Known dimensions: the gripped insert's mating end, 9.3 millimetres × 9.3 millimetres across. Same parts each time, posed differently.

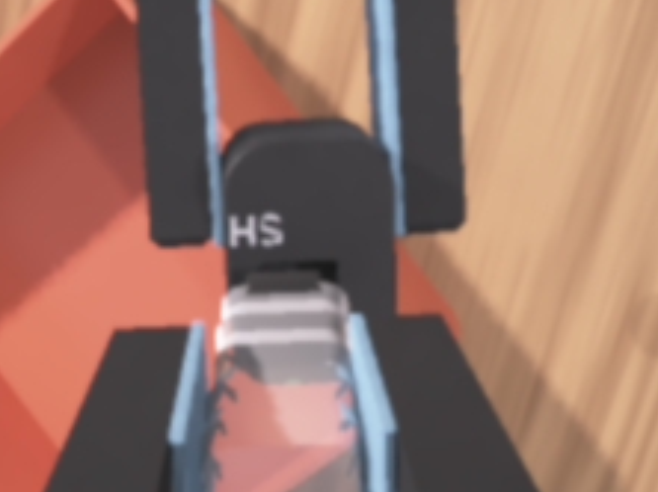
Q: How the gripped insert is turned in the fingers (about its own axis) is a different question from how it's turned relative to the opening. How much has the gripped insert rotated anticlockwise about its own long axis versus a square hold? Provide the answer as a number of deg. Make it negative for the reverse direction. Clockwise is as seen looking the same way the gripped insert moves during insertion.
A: 0

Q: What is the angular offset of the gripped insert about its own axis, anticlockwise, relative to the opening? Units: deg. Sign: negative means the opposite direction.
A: 0

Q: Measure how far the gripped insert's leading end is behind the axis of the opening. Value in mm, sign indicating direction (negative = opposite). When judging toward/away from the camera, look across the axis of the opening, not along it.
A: -0.6
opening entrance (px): (300, 300)

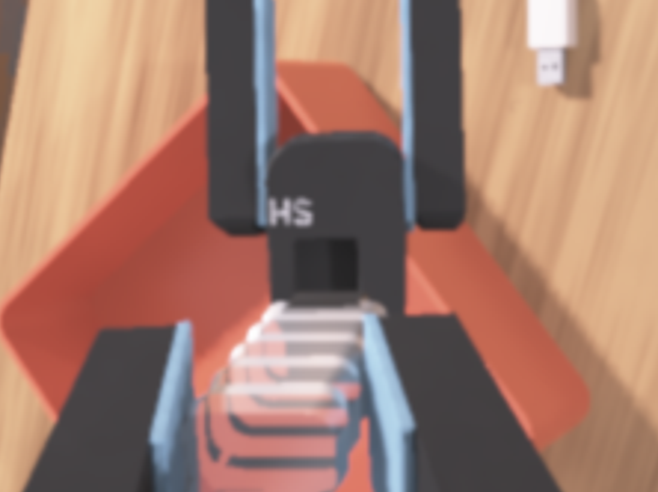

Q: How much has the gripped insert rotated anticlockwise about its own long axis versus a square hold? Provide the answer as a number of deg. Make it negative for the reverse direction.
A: 0

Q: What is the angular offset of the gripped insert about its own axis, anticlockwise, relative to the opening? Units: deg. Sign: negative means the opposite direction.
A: 0

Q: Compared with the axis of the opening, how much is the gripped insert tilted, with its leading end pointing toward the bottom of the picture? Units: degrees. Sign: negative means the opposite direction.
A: 0

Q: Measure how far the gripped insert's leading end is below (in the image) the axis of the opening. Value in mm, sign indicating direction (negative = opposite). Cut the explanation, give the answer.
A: -0.8
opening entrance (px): (326, 271)

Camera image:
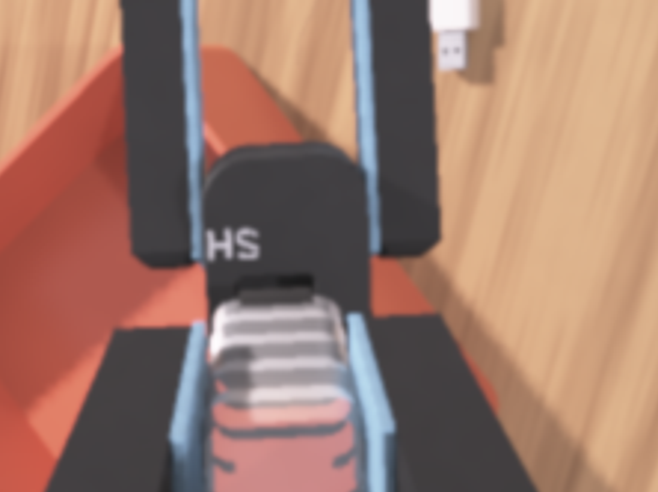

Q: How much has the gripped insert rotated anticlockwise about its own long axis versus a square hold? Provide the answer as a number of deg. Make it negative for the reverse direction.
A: 0

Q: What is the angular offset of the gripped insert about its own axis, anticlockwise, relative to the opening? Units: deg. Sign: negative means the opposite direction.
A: 0

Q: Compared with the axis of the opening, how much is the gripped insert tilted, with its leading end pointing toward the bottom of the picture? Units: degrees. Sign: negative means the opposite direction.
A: 0

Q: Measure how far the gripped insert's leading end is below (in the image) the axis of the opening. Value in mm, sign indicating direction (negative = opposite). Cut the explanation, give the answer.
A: 0.0
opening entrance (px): (277, 314)

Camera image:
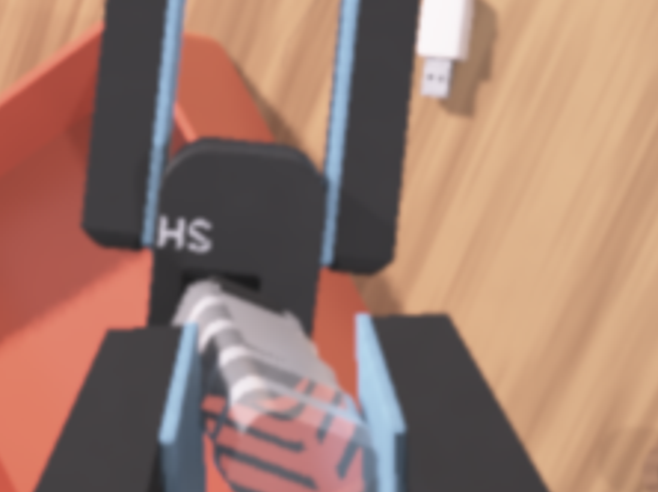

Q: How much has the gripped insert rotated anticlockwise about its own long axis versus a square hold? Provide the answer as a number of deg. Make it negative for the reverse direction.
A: -27

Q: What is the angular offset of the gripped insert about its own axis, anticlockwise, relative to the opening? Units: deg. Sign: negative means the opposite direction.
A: -18

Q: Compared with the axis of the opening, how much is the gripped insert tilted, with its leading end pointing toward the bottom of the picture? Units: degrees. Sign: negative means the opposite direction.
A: -1

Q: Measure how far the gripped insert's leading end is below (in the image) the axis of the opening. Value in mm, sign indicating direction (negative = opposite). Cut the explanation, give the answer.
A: 0.3
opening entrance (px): (218, 311)

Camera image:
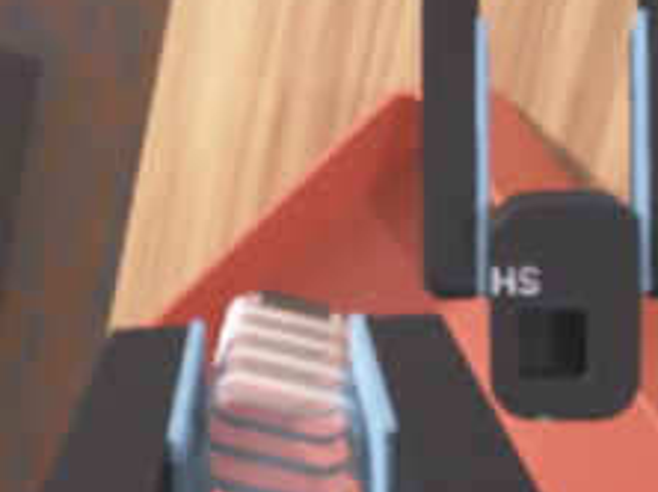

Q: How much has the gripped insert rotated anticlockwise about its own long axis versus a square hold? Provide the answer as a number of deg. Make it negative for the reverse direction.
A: -16

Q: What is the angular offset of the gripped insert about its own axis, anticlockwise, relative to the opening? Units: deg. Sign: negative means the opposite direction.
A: -16

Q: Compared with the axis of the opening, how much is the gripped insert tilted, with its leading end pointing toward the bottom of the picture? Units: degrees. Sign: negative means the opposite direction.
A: 1

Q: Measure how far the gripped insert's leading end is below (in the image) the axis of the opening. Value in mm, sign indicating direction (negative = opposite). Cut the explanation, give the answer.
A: -7.4
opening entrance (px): (552, 345)

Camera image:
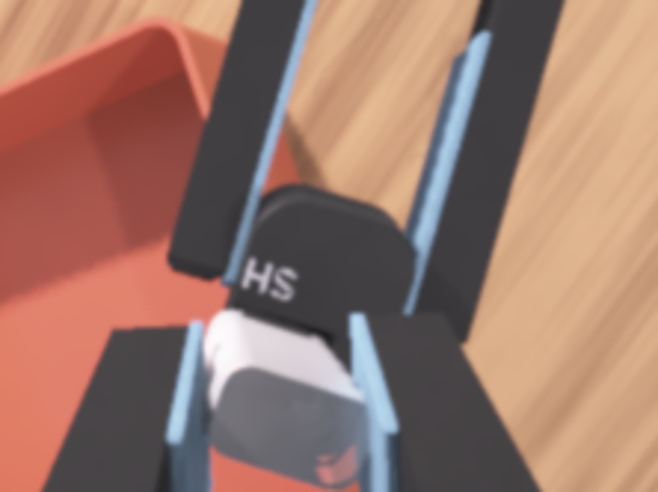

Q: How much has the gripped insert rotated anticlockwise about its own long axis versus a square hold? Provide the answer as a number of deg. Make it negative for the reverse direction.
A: -21

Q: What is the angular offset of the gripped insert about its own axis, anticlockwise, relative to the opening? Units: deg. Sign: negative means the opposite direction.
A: -2

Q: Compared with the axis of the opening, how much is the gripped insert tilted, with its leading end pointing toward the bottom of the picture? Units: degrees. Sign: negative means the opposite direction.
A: 7

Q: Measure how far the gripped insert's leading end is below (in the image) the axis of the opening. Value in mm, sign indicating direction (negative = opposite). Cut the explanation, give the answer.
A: -1.5
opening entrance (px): (287, 361)

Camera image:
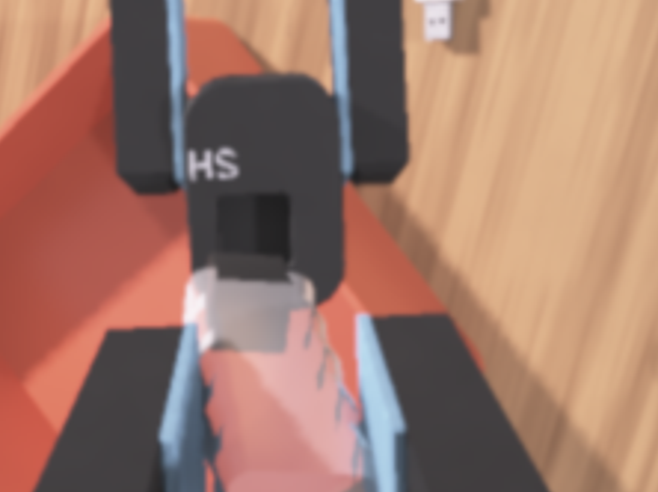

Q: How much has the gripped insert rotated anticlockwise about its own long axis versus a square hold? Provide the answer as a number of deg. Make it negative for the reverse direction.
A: -9

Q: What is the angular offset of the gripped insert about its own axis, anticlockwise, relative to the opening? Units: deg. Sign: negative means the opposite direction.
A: -8

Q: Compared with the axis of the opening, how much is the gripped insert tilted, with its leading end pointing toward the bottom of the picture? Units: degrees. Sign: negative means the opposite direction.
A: -10

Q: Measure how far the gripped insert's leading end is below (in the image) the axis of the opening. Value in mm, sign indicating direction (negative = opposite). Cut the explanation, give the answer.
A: 3.8
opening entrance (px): (254, 231)

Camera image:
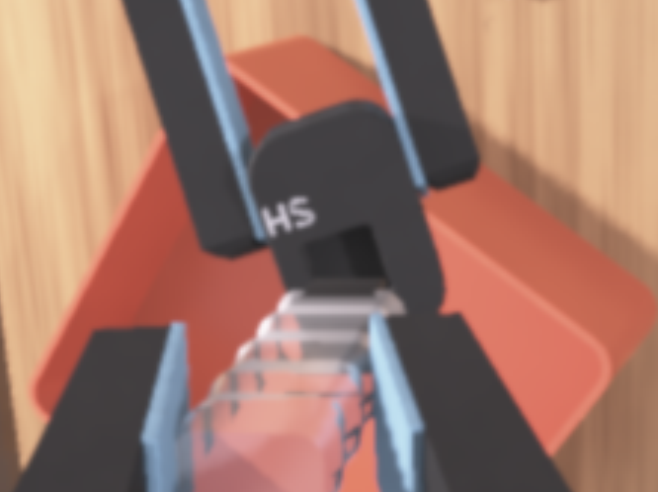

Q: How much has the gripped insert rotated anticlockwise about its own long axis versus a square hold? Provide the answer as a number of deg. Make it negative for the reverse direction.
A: 0

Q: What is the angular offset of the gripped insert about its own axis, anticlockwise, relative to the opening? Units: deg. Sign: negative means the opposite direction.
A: -17

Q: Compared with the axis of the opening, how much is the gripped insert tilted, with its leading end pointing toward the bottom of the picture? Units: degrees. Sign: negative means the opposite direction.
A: -2

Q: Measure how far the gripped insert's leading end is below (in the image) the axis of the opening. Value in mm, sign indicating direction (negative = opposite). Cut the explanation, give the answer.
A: 1.8
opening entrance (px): (346, 268)
